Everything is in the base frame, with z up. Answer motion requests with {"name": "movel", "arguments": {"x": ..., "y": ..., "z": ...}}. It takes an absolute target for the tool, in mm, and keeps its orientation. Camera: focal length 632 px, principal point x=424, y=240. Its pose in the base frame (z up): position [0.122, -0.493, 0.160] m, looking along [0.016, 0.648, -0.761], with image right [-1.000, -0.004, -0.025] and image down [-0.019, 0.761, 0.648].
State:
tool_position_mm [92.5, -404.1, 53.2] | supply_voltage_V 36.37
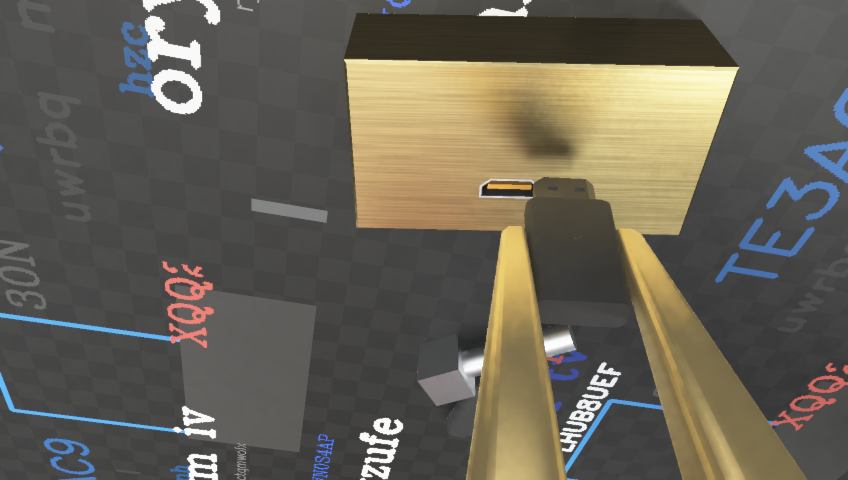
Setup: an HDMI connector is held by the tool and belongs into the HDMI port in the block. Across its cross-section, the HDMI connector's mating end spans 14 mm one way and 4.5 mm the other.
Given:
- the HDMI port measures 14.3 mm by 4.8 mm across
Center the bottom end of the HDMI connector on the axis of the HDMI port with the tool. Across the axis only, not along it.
{"name": "movel", "arguments": {"x": 104.0, "y": -397.1, "z": 53.2}}
